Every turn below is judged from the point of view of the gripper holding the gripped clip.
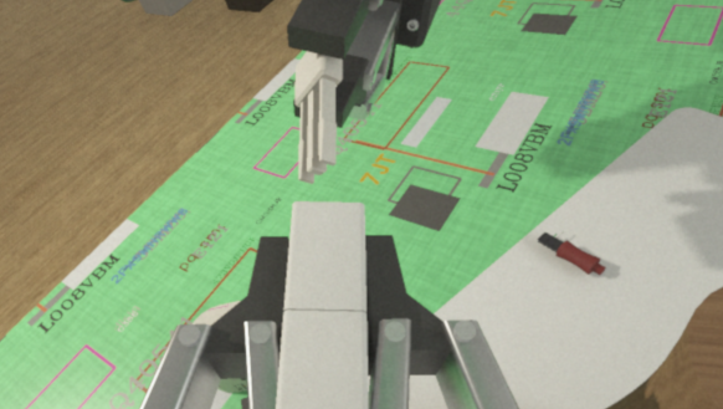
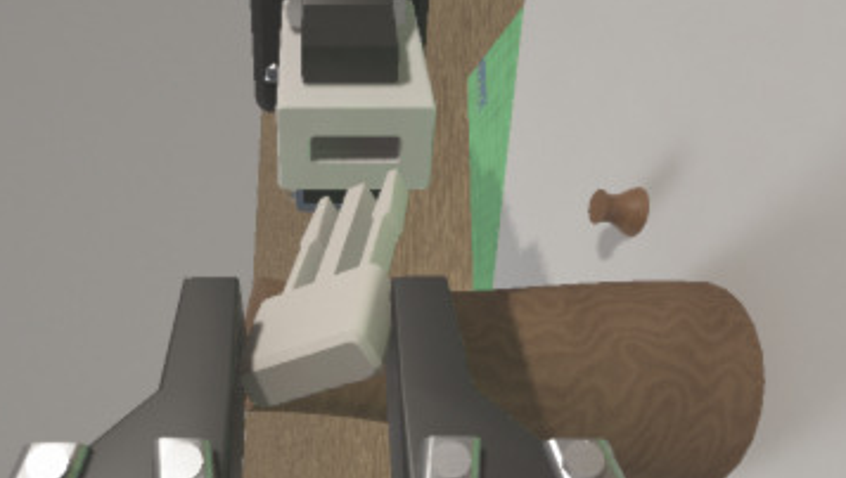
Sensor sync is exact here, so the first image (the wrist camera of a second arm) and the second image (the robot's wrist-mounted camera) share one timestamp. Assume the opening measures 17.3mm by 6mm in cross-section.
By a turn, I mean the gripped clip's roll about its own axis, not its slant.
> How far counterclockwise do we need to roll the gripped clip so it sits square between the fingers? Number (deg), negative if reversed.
-30.5
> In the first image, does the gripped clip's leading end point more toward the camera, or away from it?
Toward
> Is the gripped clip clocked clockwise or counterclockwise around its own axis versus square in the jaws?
Counterclockwise
